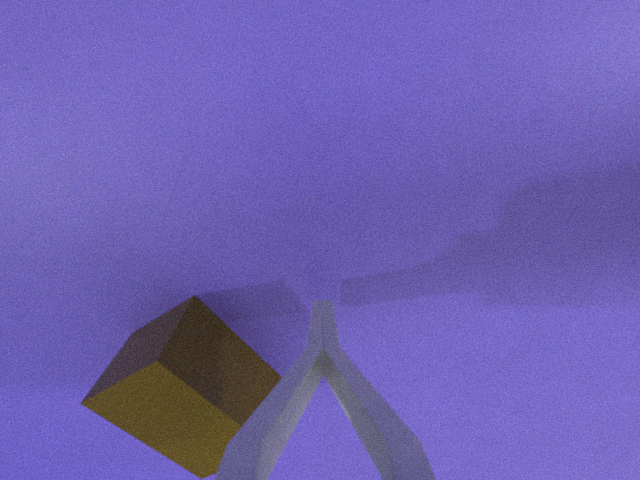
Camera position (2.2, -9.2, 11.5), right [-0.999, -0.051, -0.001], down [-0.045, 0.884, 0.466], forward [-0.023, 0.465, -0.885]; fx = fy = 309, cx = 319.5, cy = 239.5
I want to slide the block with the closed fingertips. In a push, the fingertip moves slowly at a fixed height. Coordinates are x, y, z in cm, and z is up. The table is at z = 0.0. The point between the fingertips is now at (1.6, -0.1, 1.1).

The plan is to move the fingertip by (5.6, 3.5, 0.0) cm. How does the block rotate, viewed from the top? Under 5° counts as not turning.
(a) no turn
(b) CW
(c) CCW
c

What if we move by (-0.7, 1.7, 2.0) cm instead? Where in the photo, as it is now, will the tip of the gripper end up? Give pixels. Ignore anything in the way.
(339, 380)
